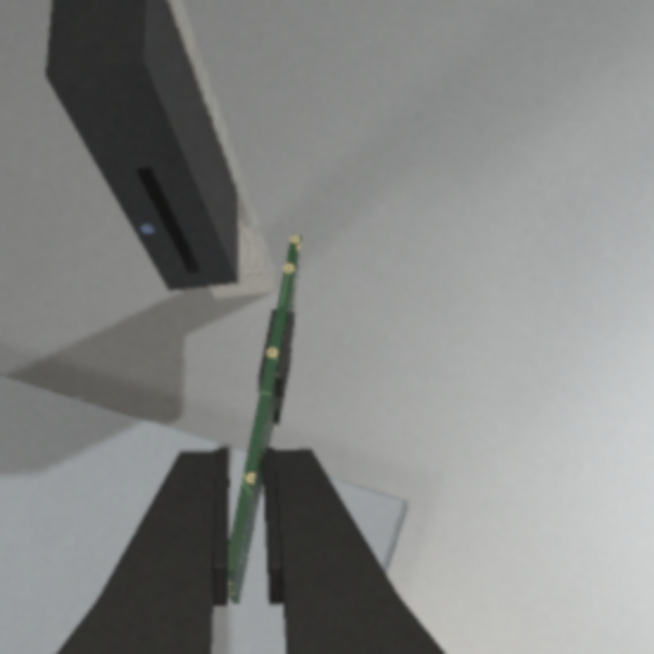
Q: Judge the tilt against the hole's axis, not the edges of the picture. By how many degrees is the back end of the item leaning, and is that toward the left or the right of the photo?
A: 12°, toward the left.
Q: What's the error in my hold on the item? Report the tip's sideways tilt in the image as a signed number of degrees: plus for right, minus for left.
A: 12°
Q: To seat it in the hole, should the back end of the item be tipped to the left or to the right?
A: right
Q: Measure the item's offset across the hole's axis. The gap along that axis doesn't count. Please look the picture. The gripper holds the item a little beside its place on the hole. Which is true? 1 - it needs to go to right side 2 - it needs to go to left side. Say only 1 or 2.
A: 2
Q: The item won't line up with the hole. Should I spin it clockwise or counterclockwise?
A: Spin it 11° counterclockwise.
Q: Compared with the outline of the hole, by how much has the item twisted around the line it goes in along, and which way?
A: Clockwise, 11°.
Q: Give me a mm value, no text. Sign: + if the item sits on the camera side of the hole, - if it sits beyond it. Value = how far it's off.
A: -1.3
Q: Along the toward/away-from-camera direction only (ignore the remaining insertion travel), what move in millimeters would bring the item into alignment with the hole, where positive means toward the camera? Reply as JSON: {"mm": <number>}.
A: {"mm": 1.3}
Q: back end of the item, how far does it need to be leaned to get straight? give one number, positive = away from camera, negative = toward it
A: -3°
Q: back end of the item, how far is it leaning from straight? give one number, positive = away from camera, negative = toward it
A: +3°
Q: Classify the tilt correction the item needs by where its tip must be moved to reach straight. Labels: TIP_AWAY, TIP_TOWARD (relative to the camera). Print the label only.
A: TIP_AWAY
